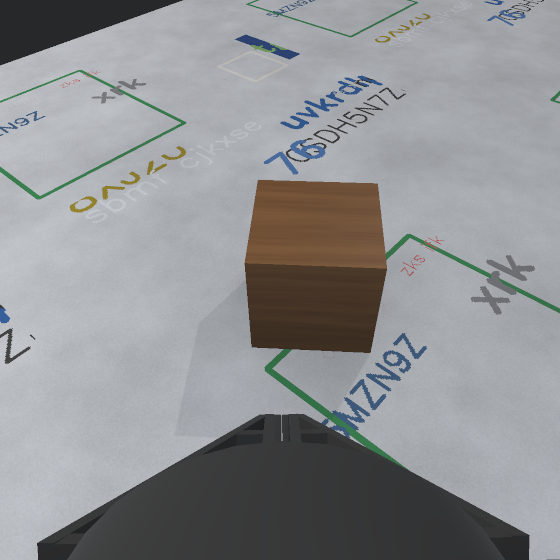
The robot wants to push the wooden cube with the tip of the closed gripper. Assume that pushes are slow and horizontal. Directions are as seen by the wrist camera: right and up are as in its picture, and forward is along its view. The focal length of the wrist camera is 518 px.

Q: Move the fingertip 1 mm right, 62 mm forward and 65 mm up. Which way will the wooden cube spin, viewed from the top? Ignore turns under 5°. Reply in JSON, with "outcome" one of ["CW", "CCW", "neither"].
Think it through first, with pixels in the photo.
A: The push goes from [281, 438] to [283, 226].
In the photo, it goes mostly up.
The center of mass is at [314, 266]. Projected to the push's height, it's at [315, 231].
The push's line passes left of the center of mass.
Pushing up, left of the center of mass, turns it clockwise.
Answer: {"outcome": "CW"}
